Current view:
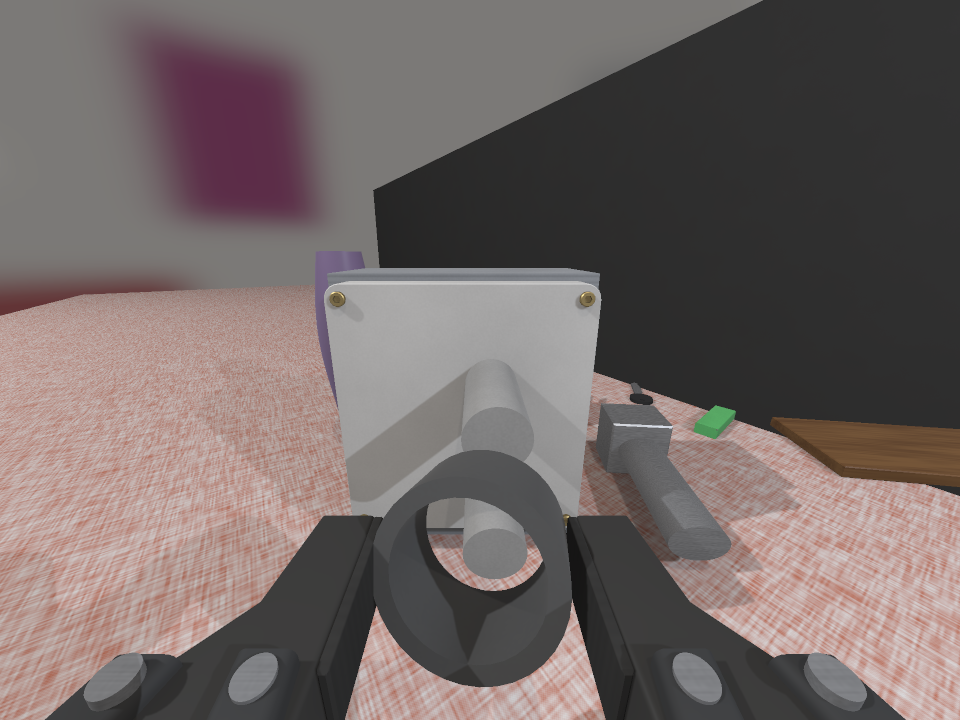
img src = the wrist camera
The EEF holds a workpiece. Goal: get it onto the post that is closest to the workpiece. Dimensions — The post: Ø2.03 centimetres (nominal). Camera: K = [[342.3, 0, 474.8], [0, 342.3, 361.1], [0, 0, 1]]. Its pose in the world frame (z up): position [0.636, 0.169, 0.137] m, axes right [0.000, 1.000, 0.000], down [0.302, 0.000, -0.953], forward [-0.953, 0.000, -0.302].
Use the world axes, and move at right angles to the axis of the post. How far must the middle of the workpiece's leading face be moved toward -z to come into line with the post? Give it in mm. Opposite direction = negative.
-6
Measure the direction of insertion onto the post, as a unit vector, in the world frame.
[-1.00, 0.00, 0.00]
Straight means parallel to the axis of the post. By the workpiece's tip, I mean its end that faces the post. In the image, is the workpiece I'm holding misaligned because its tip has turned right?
Yes
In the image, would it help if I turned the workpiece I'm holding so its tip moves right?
No
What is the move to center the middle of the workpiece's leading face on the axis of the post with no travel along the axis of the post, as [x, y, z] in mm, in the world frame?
[0.0, 4.1, 5.9]
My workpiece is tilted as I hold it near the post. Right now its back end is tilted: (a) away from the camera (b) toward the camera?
b
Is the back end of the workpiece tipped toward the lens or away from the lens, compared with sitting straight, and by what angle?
Toward the lens, 19°
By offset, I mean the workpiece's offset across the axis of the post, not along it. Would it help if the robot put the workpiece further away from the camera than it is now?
No
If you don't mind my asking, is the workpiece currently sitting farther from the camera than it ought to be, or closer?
farther
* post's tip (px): (497, 440)
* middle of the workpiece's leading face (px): (485, 527)
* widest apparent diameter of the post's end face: 73 px
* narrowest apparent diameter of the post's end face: 64 px
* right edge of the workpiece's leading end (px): (565, 529)
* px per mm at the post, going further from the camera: 3.2
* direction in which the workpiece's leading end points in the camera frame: [0.21, 0.01, 0.98]
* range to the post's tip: 9.7 cm
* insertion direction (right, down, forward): [0.00, -0.30, 0.95]
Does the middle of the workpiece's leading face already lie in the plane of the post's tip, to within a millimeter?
no
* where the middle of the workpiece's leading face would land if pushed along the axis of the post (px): (482, 458)
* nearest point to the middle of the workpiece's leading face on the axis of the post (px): (505, 504)
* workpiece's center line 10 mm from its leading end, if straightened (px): (486, 569)
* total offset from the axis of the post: 7 mm
